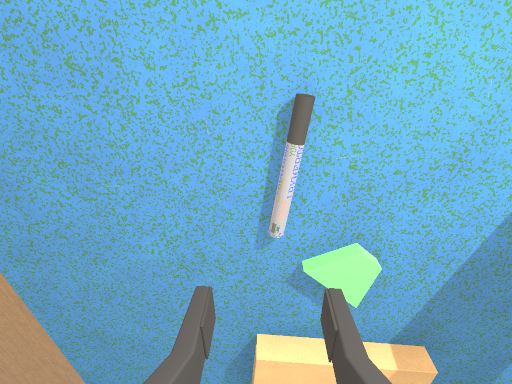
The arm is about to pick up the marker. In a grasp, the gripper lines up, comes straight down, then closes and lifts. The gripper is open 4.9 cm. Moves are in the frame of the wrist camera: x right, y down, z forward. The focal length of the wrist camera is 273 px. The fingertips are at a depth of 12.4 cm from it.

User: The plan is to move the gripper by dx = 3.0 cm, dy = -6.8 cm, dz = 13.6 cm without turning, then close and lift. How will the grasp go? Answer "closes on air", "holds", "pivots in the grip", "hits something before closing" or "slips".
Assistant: holds

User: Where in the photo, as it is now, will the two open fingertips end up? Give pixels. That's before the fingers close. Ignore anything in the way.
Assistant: (267, 173) and (319, 173)

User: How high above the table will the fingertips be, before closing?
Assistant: 0.5 cm

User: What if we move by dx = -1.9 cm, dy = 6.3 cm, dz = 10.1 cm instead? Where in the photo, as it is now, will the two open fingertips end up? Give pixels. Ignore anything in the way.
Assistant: (210, 329) and (269, 330)

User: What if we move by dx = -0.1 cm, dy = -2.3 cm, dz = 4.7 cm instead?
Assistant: (223, 235) and (302, 235)
